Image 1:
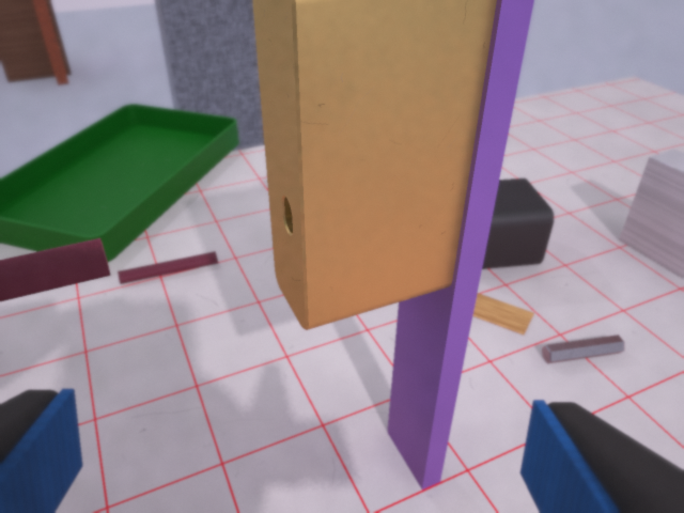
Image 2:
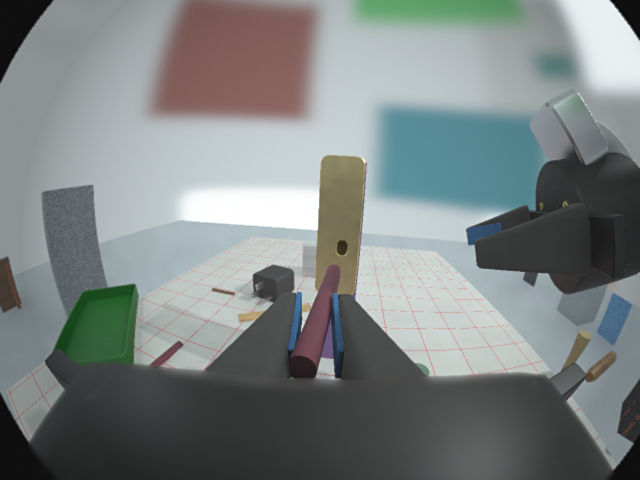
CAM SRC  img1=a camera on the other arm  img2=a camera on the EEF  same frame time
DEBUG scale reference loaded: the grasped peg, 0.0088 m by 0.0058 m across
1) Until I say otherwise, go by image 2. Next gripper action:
It's lined up and straight, so guide it straight in.
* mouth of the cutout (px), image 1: (287, 215)
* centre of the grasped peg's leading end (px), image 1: (105, 257)
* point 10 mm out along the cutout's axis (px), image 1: (246, 224)
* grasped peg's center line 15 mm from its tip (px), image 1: (28, 274)
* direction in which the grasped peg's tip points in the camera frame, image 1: [0.91, -0.24, 0.34]
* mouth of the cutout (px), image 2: (341, 248)
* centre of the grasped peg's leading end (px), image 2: (333, 274)
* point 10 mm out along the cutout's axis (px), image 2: (340, 253)
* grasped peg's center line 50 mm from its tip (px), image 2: (307, 354)
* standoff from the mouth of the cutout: 41.4 mm
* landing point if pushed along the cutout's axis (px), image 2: (341, 248)
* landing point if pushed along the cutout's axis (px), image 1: (287, 215)
